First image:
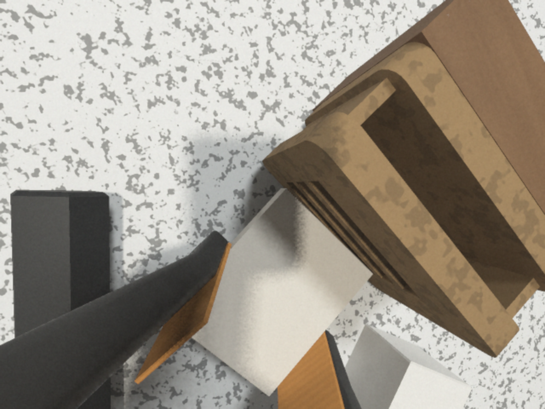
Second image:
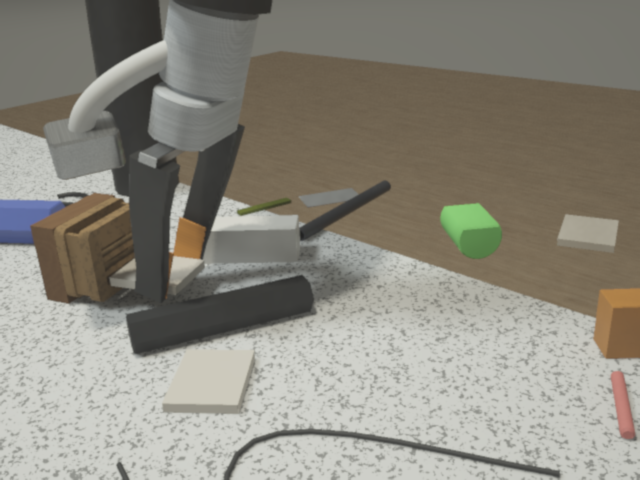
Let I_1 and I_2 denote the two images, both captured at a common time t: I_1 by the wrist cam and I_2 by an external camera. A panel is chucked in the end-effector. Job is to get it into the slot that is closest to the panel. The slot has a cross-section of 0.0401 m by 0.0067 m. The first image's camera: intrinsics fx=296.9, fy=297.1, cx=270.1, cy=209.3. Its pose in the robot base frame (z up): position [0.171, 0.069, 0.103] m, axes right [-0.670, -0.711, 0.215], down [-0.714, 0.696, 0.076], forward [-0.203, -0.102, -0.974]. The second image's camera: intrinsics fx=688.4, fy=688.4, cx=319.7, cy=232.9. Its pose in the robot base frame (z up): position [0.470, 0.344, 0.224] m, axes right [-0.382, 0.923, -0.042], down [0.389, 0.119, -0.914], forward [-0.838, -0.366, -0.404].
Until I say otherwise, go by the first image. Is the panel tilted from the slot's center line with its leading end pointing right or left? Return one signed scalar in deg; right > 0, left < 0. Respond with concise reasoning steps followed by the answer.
Leading end at x=327, y=231
30 mm back along its center line: x=263, y=304
If it were straight, that would be at x=259, y=301
The difference has a component of 5.3 px right
At about 3.36 px/mm, that's 5.3 / 3.36 = 1.6 mm
Its tail end leans asin(1.6 / 30) = 3° that way, so its leading end points left
Final answer: -3
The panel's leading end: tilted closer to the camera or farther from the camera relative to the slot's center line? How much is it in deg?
closer, 1°
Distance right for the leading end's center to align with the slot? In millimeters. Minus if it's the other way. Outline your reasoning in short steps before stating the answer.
Leading end at x=327, y=231, slot at x=331, y=229
Gap along the axis ≈ 1.3 mm
Pushed straight in, it lands at x=330, y=228
Its miss has a component of 1.0 px left
Scale that way ≈ 3.24 px/mm
Offset = 1.0 / 3.24 = 0.3 mm
Final answer: 0.3
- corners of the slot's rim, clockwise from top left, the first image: x=286, y=182, x=292, y=182, x=375, y=275, x=364, y=269
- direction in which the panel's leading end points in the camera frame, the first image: [0.67, -0.74, 0.09]
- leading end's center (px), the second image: x=127, y=268
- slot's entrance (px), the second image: x=125, y=268
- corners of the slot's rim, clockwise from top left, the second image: x=106, y=276, x=142, y=251, x=144, y=260, x=107, y=285
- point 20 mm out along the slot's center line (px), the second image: x=150, y=272
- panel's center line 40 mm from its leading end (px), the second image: x=178, y=275
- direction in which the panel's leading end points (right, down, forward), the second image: [-0.94, -0.10, 0.32]
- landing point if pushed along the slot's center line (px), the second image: x=125, y=268
